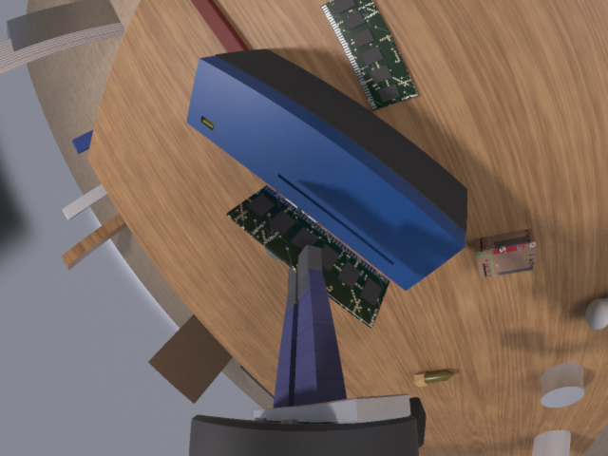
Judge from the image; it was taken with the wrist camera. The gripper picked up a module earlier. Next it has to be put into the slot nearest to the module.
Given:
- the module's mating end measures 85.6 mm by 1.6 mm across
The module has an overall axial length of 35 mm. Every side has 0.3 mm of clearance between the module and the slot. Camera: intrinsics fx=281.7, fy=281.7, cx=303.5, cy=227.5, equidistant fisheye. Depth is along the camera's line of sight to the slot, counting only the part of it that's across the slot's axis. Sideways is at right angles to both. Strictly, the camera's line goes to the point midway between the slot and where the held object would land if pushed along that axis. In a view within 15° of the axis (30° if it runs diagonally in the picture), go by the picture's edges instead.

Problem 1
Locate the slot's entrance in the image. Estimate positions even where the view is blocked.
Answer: (336, 219)

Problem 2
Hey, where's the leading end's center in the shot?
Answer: (328, 233)

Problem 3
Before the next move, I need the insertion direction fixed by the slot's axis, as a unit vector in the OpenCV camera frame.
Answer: [0.48, -0.54, 0.69]

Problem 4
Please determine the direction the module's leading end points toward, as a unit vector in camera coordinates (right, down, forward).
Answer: [0.45, -0.48, 0.75]

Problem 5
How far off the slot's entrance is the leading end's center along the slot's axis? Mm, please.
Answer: 14.8 mm

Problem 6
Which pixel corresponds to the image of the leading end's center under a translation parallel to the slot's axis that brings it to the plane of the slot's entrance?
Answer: (338, 219)

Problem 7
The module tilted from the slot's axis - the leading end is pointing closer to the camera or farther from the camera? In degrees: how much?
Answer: 5 degrees farther
